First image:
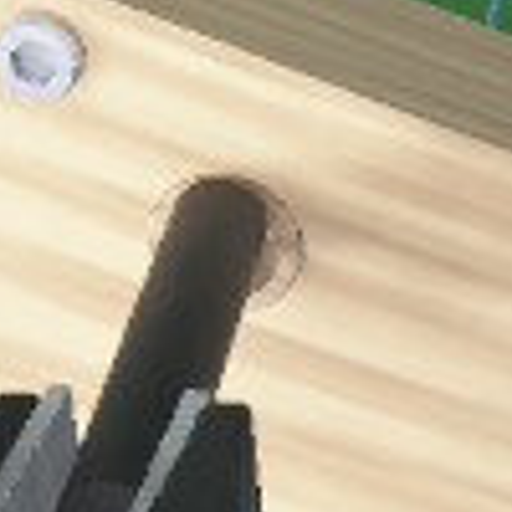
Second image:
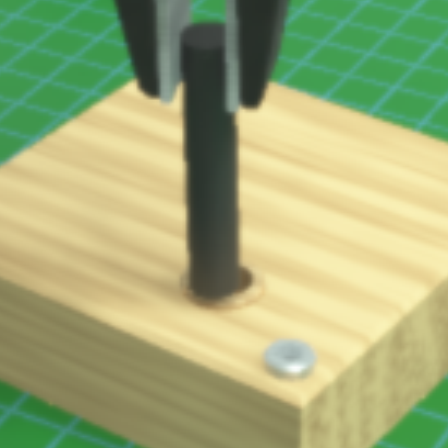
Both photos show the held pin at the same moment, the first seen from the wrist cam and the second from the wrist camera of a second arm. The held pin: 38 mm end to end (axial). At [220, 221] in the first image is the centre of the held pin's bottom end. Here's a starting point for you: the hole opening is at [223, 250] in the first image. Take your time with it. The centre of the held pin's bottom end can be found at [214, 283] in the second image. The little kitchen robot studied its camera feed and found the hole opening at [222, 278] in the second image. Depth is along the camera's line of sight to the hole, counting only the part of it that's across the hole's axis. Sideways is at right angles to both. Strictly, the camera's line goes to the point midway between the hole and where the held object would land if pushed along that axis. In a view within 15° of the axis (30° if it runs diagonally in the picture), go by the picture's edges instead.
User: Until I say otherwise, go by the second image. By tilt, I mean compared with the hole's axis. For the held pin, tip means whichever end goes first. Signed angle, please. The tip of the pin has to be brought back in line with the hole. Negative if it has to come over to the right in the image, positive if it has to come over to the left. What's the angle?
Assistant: 2°
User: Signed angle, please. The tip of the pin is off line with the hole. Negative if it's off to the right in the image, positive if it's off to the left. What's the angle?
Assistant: -2°
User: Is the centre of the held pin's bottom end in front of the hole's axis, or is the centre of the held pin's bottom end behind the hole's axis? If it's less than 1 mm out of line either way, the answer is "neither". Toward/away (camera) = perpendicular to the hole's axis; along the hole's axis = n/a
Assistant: In front
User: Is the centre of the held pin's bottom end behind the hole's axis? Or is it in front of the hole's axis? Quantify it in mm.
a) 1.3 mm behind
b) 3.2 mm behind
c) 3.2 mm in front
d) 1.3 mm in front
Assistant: c
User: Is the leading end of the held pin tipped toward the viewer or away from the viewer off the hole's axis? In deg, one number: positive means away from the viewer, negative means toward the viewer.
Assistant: 1
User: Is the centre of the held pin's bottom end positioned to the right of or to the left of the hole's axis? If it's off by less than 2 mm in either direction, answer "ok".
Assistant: ok
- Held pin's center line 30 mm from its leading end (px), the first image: [137, 457]
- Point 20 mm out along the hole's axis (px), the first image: [166, 406]
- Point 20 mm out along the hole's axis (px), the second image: [224, 150]
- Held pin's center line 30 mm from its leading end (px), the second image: [209, 88]
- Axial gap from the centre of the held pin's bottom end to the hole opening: 1.4 mm
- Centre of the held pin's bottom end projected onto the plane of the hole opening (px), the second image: [214, 291]
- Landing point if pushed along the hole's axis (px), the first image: [223, 211]
